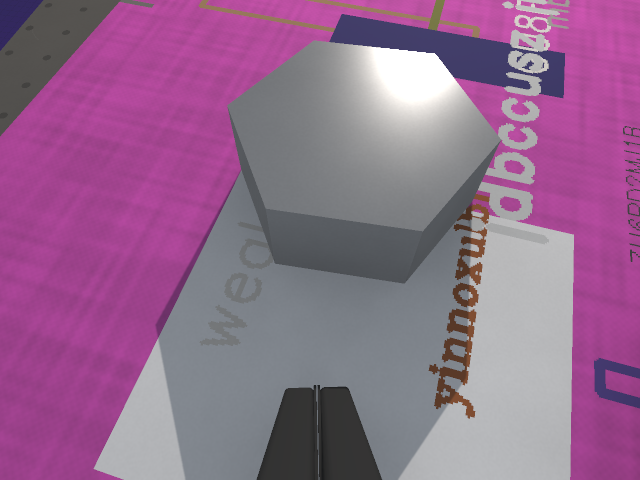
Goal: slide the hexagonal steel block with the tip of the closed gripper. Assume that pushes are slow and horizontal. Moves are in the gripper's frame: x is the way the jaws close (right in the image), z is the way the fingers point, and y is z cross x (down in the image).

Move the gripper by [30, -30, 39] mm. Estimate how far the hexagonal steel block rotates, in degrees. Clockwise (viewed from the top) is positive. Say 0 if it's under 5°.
-19

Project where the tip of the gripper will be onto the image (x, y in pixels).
[415, 228]

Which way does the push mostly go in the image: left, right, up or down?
up
